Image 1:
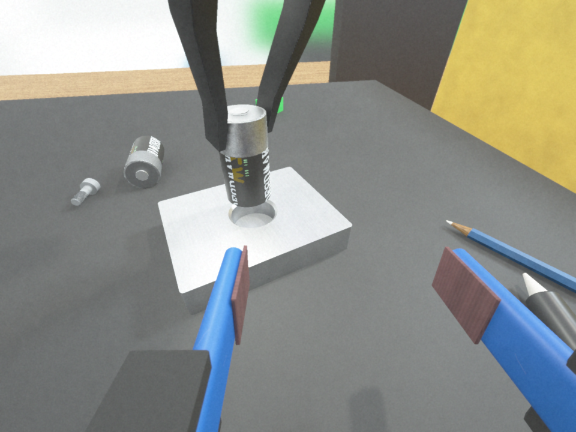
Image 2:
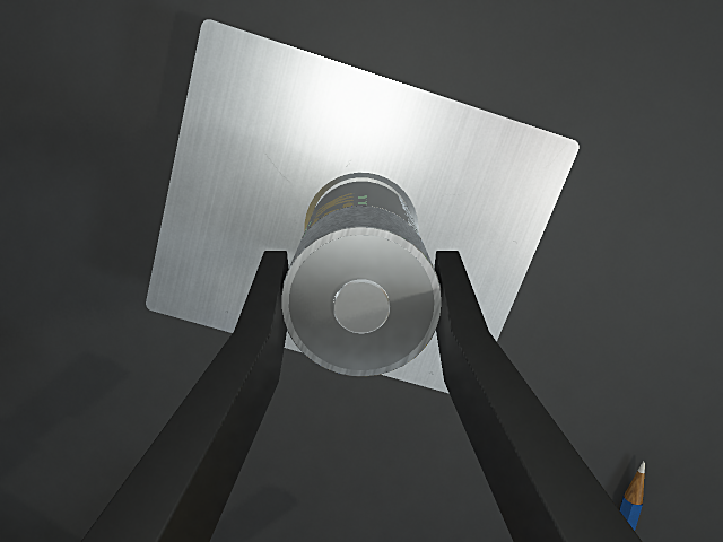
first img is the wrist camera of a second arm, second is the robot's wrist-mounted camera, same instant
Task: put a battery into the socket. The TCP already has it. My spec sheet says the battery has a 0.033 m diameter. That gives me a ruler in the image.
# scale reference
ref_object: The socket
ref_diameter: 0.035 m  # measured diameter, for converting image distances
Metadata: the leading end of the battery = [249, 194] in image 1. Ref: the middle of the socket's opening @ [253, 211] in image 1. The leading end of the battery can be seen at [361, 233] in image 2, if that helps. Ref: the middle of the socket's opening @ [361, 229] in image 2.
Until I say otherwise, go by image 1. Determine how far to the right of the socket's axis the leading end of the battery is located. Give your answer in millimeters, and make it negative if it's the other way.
-1
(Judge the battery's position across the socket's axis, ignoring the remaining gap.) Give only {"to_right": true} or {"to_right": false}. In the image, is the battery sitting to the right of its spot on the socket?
{"to_right": false}
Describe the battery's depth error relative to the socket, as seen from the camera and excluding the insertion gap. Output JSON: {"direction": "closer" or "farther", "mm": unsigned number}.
{"direction": "farther", "mm": 2}
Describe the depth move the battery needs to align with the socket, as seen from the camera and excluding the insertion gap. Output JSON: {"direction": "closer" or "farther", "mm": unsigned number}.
{"direction": "closer", "mm": 2}
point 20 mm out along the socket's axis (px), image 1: [250, 190]
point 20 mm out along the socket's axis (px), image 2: [361, 245]
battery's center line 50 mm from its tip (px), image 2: [361, 287]
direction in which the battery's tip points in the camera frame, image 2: [0.00, -0.31, 0.95]
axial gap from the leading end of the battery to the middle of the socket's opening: 15 mm
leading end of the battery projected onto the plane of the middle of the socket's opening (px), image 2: [361, 222]
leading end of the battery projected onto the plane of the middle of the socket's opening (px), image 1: [251, 210]
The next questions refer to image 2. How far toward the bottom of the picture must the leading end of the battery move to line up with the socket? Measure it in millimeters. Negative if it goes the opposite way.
2
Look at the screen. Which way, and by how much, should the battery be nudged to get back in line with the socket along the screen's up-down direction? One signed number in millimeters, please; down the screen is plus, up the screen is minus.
+2 mm
